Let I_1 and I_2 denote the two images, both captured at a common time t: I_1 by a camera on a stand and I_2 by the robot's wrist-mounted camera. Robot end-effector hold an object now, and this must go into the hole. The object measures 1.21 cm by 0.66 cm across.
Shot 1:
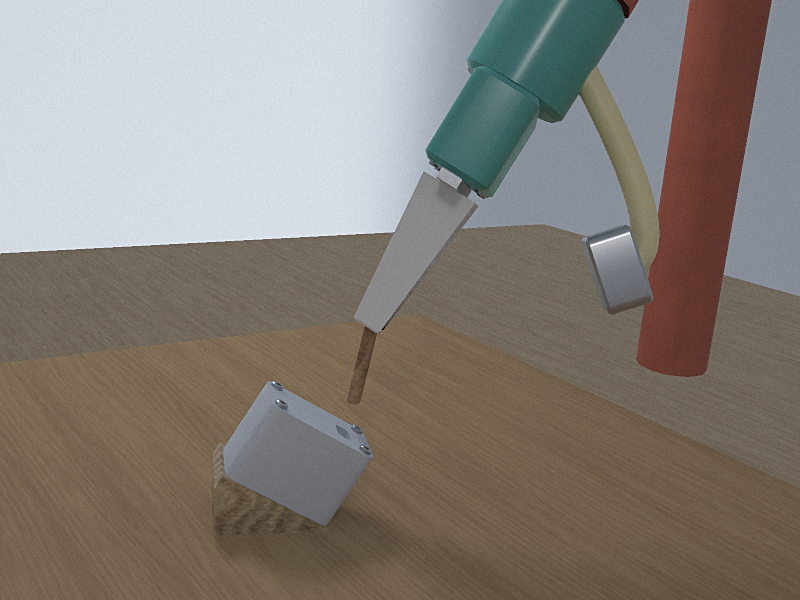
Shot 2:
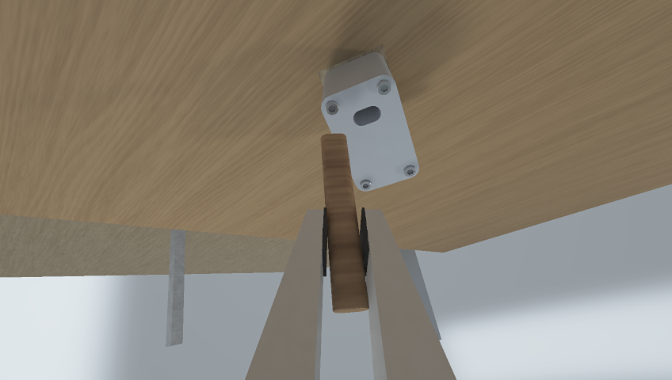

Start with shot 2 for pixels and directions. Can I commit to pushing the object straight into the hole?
No. Swing the object's tail end 3° left and 20° towards the camera, pivoting on its tip. Roll it 22° counterclockwise, as seen from its tail end. Move the object 16.7 mm right and 3.6 mm towards the camera. Then push it straight in.
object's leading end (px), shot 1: (353, 401)
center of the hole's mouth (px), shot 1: (343, 432)
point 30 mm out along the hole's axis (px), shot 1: (375, 384)
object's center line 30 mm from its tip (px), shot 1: (366, 347)
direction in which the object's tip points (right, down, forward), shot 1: [-0.24, 0.96, 0.17]
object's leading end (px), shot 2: (333, 138)
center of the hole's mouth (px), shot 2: (367, 116)
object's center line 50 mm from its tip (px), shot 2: (343, 237)
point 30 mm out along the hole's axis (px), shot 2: (372, 146)
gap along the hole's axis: 12.6 mm
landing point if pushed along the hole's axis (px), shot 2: (333, 126)
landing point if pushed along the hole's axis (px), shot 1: (340, 420)
